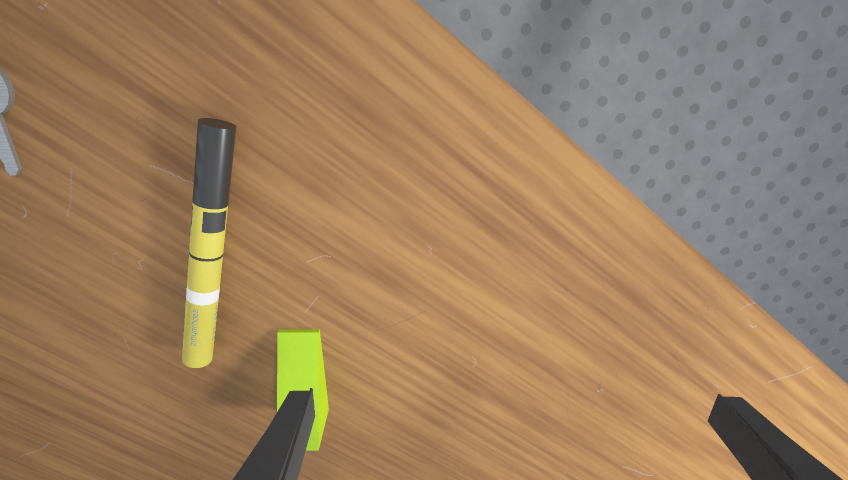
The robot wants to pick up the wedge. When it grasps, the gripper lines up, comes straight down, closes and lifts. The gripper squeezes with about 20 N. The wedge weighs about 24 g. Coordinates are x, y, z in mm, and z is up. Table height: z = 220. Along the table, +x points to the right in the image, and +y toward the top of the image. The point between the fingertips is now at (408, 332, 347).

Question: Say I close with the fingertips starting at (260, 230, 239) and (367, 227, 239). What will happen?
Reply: It's held firmly, and lifts cleanly.
